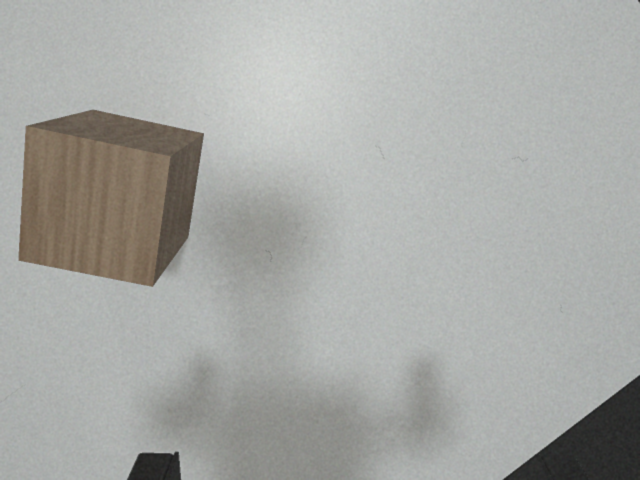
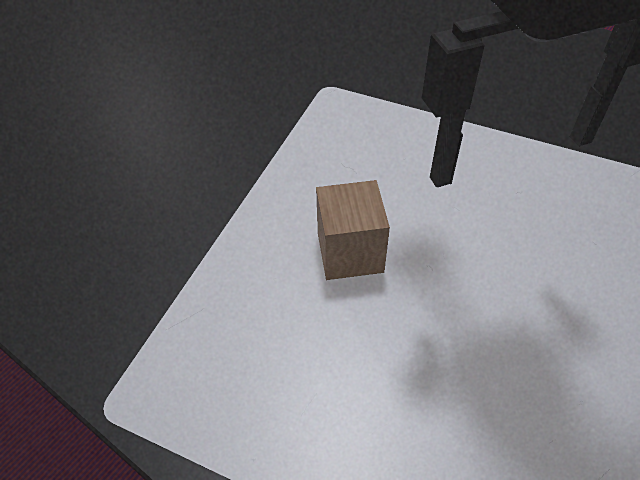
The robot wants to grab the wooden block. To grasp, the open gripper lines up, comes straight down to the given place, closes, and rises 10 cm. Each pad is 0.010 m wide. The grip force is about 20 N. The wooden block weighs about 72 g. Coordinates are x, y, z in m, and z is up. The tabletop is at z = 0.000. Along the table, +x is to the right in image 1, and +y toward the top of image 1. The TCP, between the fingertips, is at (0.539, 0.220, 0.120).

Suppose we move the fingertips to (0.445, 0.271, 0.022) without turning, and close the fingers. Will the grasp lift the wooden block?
Yes.

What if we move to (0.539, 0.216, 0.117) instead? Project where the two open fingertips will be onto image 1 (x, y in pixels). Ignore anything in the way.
(184, 470) and (526, 472)
